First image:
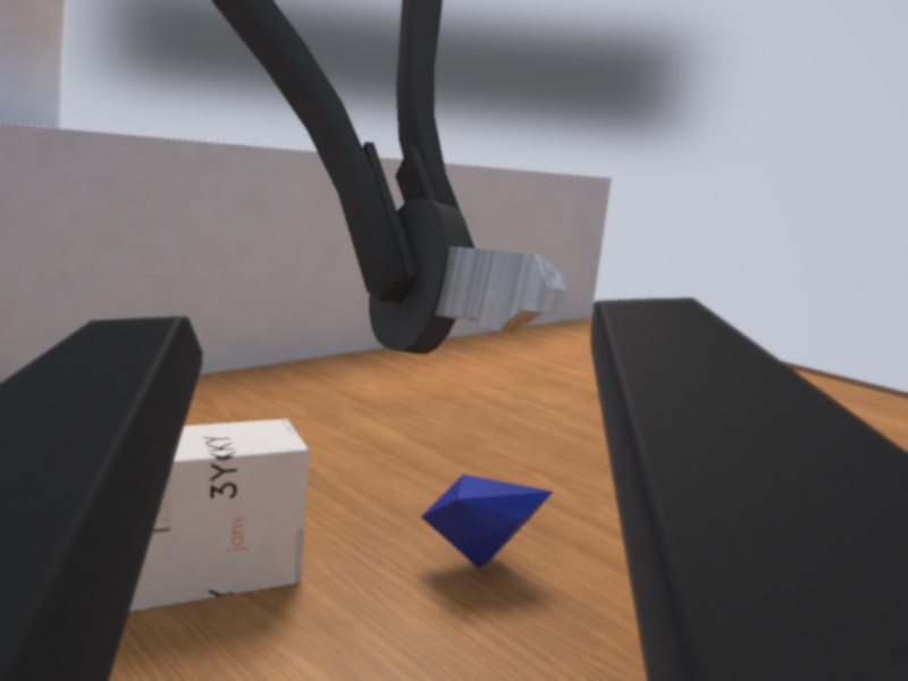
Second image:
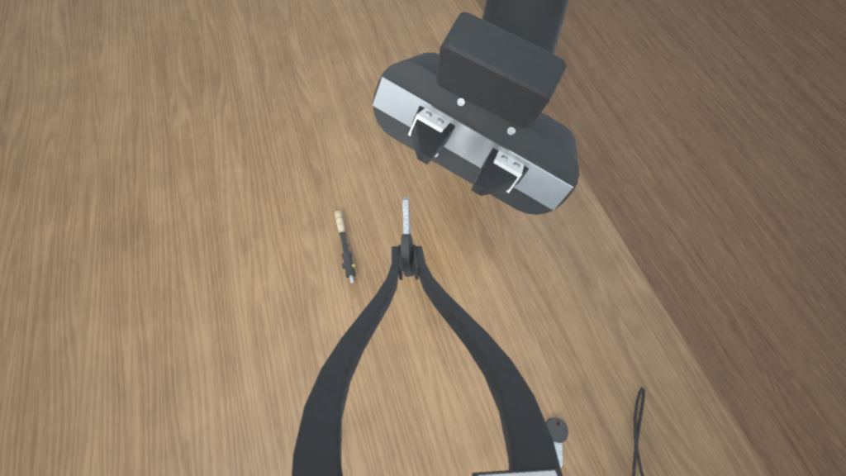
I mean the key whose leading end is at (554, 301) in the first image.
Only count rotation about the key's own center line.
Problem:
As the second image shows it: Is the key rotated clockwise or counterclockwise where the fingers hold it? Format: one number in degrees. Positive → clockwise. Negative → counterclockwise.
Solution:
-11
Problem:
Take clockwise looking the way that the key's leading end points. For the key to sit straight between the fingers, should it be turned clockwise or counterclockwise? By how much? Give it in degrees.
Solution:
Clockwise, 11 deg
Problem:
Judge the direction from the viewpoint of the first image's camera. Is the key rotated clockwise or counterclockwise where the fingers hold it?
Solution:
Clockwise
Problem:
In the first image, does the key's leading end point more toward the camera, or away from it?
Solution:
Toward
